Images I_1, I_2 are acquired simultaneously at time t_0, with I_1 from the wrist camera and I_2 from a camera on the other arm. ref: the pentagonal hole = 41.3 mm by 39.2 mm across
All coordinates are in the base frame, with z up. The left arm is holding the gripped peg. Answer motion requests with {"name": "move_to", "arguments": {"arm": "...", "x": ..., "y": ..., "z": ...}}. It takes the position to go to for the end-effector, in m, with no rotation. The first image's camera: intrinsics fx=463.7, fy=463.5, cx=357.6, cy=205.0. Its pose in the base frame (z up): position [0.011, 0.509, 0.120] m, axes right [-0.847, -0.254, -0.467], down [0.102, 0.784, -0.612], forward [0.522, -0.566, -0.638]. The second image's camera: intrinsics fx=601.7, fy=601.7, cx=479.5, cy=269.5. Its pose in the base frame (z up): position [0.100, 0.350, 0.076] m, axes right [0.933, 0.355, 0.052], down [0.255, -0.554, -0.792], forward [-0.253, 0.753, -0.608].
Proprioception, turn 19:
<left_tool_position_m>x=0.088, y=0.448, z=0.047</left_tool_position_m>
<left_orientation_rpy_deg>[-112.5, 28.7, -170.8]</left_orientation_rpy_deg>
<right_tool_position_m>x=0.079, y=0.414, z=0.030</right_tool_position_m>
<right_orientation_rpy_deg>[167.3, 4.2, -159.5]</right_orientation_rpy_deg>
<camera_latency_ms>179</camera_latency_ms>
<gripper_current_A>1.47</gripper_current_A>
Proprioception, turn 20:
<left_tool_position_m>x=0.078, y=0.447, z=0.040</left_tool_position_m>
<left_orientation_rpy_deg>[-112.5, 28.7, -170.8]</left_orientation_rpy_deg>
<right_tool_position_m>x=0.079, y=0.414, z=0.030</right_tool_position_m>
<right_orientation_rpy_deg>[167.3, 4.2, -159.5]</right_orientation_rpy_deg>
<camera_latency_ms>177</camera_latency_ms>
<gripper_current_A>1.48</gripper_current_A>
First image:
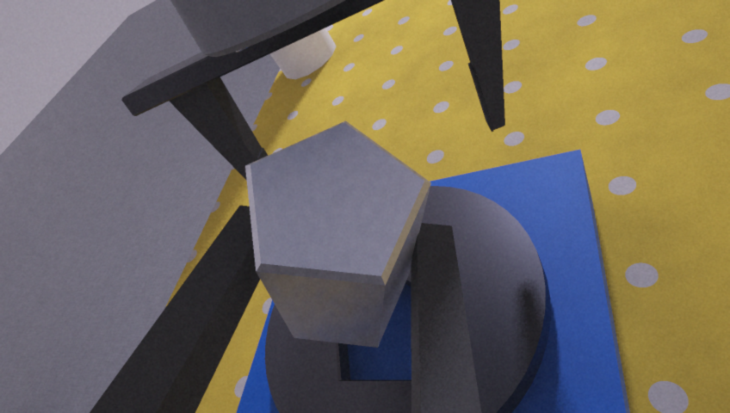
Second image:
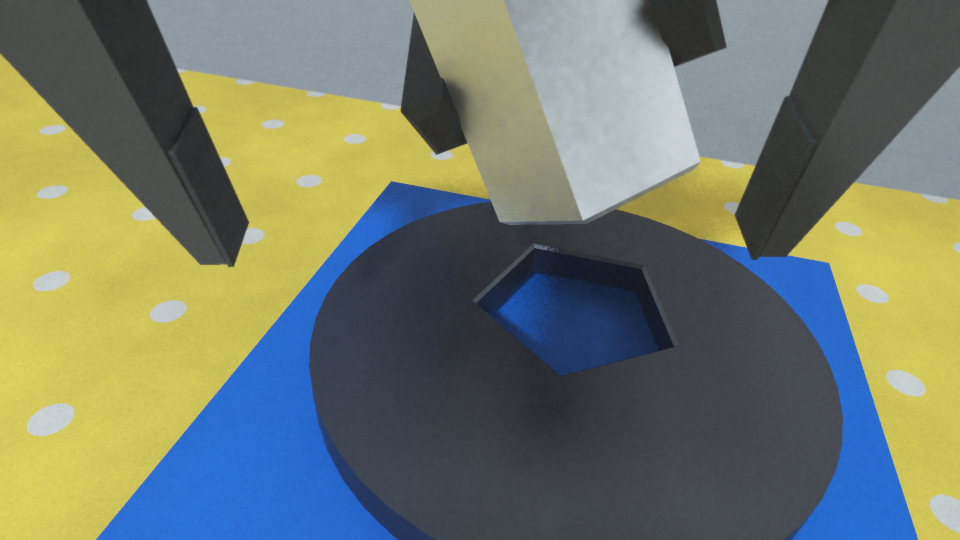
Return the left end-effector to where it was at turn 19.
{"name": "move_to", "arguments": {"arm": "left", "x": 0.088, "y": 0.448, "z": 0.047}}

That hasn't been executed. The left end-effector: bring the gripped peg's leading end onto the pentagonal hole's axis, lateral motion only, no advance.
{"name": "move_to", "arguments": {"arm": "left", "x": 0.078, "y": 0.446, "z": 0.040}}

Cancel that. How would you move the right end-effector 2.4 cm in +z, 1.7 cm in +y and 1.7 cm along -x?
{"name": "move_to", "arguments": {"arm": "right", "x": 0.062, "y": 0.431, "z": 0.054}}
